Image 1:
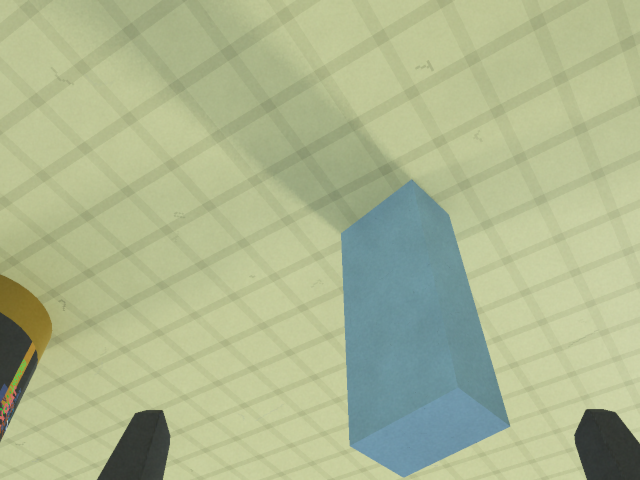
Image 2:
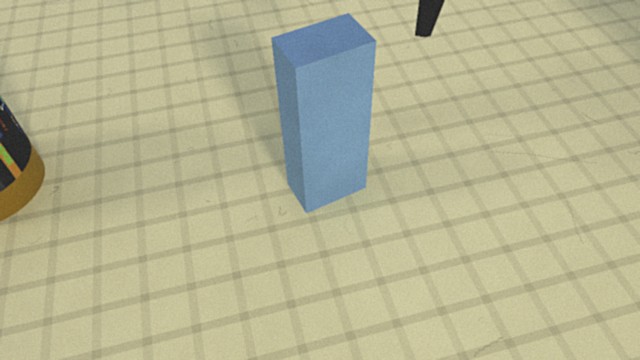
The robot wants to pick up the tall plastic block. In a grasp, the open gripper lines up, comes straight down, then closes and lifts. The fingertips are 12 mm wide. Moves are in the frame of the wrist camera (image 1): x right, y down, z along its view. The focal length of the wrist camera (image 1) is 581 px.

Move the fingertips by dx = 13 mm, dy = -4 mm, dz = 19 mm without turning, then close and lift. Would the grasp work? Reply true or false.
true
